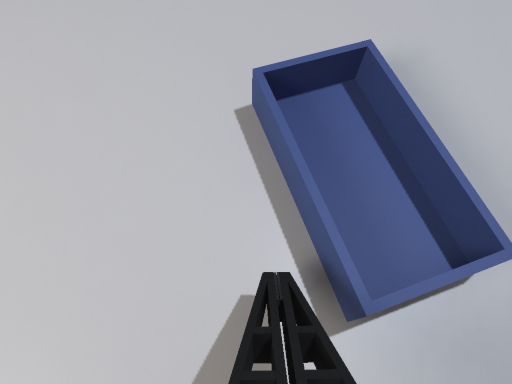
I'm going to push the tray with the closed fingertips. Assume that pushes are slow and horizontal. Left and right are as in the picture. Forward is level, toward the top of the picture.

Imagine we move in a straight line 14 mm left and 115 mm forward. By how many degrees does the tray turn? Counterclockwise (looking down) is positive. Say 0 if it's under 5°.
0
